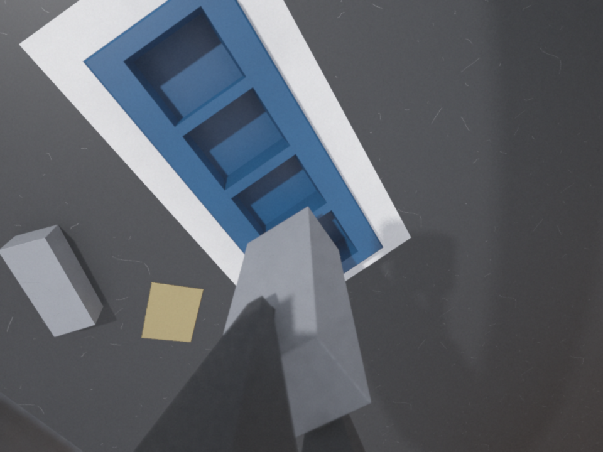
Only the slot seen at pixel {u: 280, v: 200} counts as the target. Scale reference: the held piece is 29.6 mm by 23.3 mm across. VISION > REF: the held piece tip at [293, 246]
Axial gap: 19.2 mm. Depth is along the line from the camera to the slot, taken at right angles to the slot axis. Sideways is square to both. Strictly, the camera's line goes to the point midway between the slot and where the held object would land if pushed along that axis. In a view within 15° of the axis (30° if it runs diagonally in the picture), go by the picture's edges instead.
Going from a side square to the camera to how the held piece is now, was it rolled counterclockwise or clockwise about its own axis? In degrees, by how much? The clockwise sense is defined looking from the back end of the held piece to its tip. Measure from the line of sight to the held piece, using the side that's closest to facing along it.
Counterclockwise, 35°
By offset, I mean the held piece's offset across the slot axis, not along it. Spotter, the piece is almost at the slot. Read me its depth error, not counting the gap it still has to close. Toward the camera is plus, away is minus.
-13.2 mm
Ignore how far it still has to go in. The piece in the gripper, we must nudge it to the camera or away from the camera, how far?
To the camera, 13.2 mm.
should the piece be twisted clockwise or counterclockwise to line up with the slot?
clockwise
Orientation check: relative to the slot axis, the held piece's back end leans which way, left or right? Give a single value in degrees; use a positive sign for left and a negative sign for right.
11
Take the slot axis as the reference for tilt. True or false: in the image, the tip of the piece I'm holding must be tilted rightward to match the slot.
False
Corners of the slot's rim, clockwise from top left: [230, 198], [295, 153], [327, 202], [266, 243]
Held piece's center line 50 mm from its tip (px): [291, 326]
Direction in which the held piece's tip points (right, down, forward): [-0.01, -0.41, 0.91]
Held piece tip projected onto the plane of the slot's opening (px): [285, 228]
